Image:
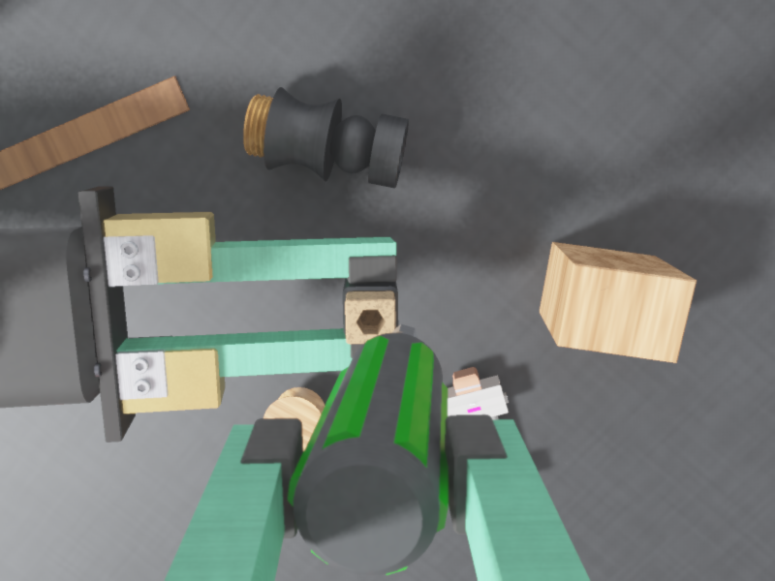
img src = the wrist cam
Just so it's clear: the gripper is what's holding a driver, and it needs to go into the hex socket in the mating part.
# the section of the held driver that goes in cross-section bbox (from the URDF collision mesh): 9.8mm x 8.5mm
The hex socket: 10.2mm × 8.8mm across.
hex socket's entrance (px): (370, 322)
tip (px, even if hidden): (404, 337)
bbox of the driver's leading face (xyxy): [393, 325, 416, 348]
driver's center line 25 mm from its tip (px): (399, 359)
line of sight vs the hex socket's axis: 15°
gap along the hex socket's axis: 1.7 mm
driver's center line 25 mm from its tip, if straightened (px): (408, 360)
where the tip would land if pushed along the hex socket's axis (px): (404, 335)
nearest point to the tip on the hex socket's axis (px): (370, 323)
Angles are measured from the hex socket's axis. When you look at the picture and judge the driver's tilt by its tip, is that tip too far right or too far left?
The tip is too far right.
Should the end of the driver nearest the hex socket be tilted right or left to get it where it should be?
left
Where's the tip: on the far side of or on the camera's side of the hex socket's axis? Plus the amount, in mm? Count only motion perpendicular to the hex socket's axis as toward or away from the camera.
5.9 mm to the far side
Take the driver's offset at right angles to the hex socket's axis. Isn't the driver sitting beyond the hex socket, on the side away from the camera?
Yes
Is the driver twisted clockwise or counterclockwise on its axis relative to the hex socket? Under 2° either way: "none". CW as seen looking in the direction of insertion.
clockwise
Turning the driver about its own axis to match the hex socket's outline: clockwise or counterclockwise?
counterclockwise
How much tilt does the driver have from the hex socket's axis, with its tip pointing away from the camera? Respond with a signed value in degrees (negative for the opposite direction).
1
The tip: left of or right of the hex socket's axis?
right
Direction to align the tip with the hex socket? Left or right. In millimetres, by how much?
11.0 mm left
